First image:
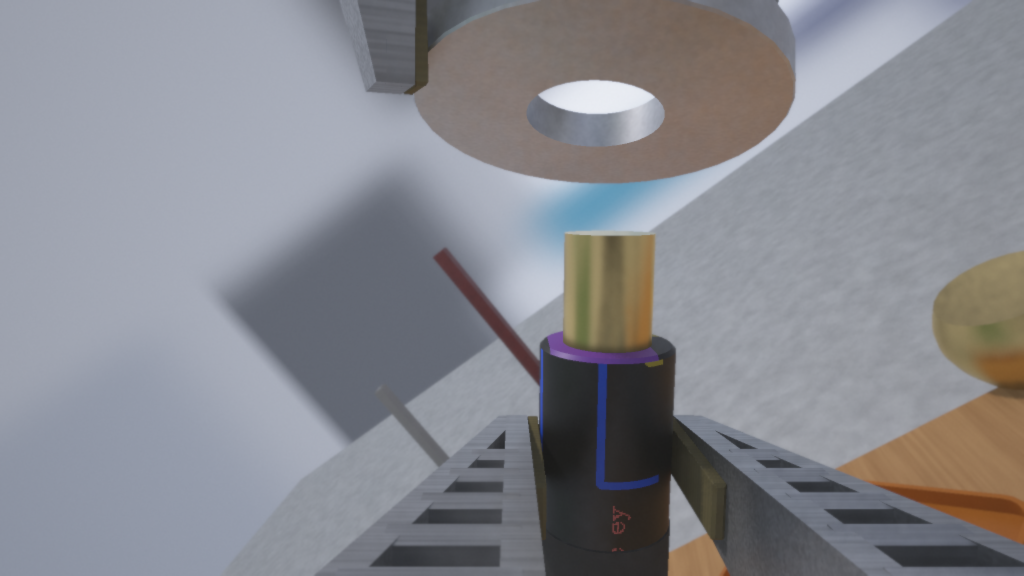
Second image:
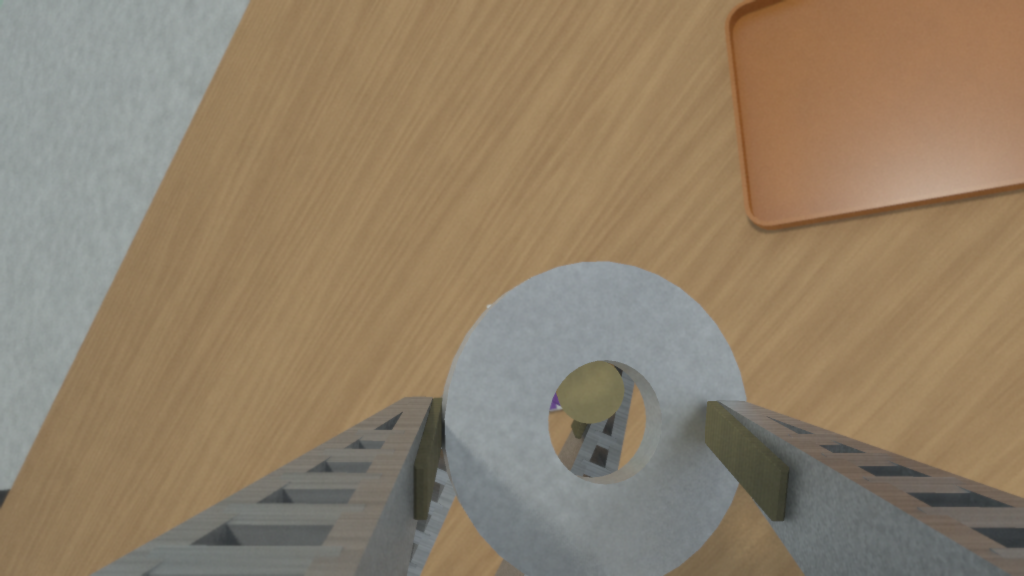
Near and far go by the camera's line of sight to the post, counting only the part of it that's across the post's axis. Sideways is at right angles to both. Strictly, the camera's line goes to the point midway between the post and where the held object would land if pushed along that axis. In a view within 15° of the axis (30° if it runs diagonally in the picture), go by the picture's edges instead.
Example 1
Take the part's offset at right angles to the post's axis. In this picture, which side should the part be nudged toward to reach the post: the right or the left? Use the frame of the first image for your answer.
It should be nudged toward the right.

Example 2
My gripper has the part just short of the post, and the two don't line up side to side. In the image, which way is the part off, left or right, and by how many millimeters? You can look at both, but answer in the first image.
Left, 3 mm

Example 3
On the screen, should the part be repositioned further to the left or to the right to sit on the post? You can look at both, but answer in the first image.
It should be repositioned further to the right.

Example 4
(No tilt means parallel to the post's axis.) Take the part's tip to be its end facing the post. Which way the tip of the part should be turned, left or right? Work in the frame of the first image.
It should be turned to the right.

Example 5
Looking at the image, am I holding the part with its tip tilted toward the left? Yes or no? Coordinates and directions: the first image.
Yes

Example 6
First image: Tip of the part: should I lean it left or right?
Right.

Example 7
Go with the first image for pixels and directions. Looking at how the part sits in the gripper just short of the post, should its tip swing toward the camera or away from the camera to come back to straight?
Its tip should swing 20° away from the camera.
